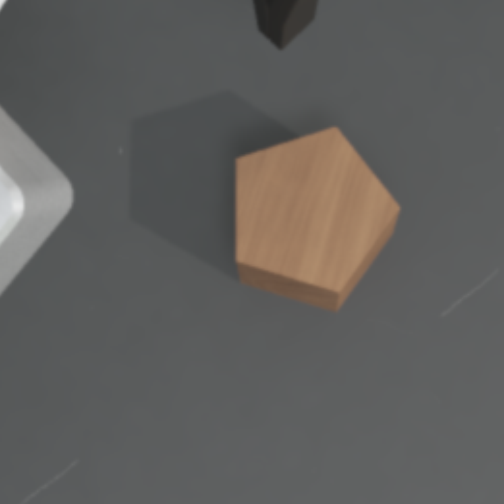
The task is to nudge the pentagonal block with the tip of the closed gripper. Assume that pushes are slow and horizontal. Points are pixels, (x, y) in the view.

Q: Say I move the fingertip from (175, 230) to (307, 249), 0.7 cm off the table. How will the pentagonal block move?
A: It slides, and turns counterclockwise by about 30° (seen from above).
